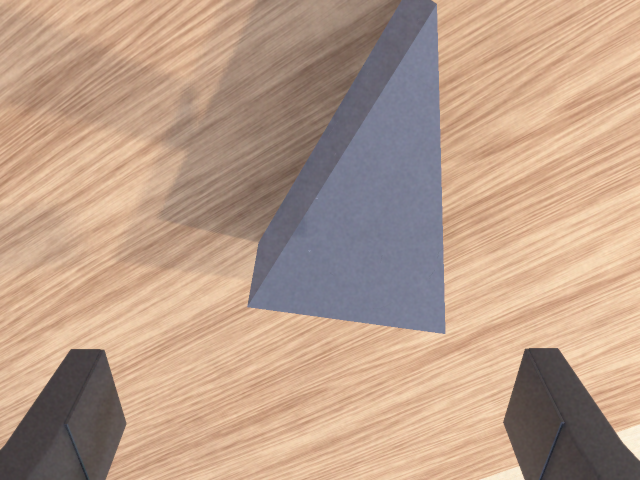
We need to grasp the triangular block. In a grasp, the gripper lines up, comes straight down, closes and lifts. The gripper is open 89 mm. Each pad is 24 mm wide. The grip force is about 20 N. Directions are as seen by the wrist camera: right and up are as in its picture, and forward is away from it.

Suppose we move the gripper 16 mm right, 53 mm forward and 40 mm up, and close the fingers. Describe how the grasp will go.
It's held firmly, and lifts cleanly.

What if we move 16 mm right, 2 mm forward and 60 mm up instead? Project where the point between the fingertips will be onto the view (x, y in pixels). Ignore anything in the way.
[387, 123]

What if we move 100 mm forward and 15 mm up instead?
[317, 284]

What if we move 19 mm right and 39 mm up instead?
[399, 211]
